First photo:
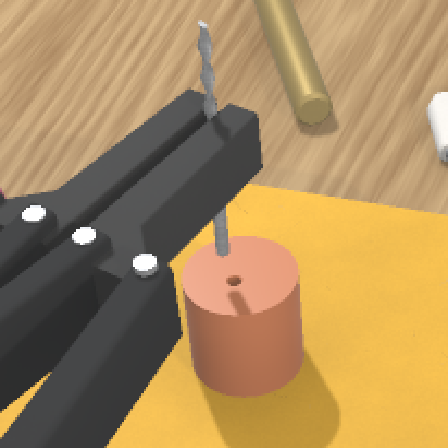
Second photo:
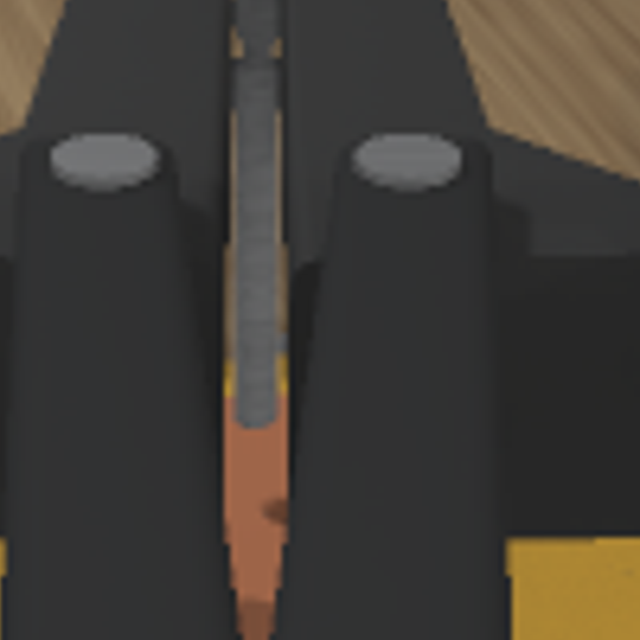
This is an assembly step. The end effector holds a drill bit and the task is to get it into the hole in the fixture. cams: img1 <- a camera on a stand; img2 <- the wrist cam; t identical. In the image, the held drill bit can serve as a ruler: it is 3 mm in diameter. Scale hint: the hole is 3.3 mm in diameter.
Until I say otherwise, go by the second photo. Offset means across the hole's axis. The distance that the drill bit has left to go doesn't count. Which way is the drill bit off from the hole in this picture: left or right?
left
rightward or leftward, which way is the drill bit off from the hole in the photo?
leftward
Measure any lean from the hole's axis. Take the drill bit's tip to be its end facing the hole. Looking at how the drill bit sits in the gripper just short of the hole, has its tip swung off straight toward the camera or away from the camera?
Its tip has swung 2.3° toward the camera.
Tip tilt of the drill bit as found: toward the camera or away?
As found, the tip is tilted 2.3° toward the camera.
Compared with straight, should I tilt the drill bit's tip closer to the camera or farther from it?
Farther from the camera.
